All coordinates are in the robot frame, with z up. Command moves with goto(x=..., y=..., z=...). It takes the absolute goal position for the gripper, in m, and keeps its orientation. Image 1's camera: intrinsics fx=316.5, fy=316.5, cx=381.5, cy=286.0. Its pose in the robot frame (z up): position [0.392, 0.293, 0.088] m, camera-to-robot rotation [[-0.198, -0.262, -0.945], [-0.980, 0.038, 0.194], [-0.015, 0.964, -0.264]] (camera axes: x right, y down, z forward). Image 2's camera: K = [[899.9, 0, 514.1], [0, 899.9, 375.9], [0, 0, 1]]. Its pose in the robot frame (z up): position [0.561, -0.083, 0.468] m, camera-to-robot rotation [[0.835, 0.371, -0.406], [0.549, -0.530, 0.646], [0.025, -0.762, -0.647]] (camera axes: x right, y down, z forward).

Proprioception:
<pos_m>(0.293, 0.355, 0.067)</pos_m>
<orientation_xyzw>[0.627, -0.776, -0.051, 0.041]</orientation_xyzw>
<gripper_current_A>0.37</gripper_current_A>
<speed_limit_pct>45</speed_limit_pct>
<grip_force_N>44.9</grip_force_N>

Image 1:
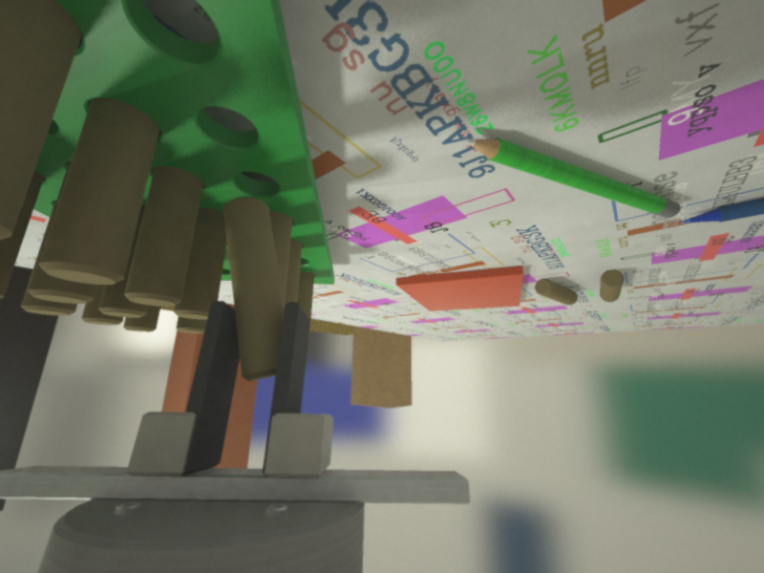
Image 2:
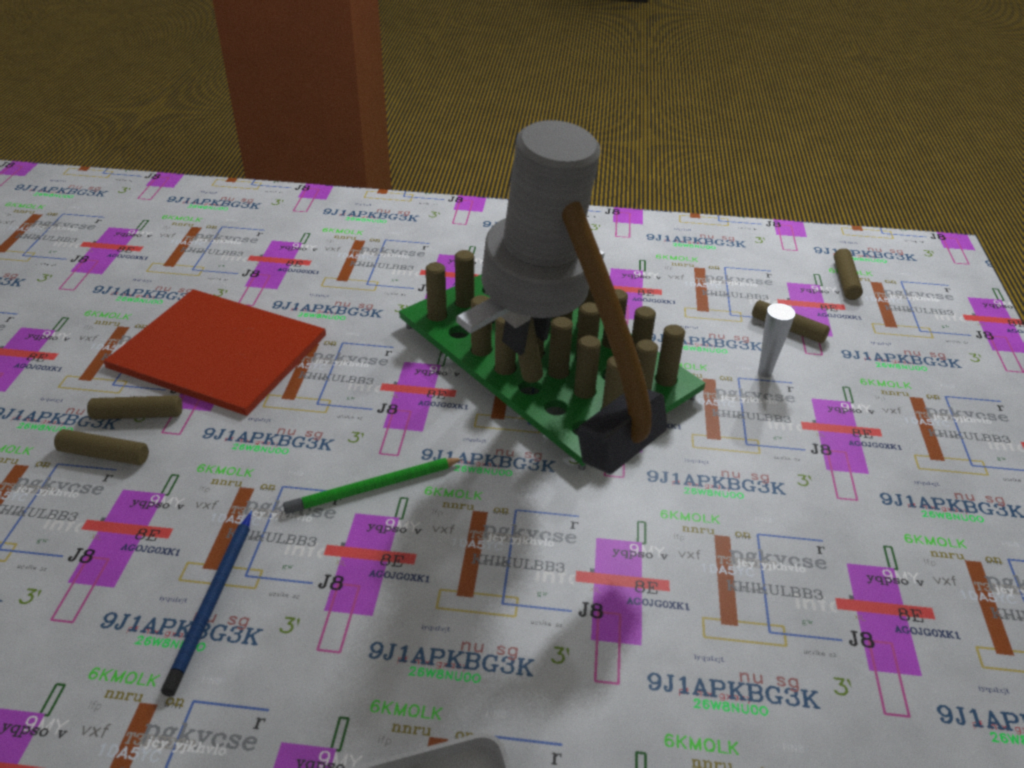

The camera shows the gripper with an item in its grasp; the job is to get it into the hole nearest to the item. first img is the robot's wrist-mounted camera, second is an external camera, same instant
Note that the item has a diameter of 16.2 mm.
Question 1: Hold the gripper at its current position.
goto(x=0.293, y=0.355, z=0.067)
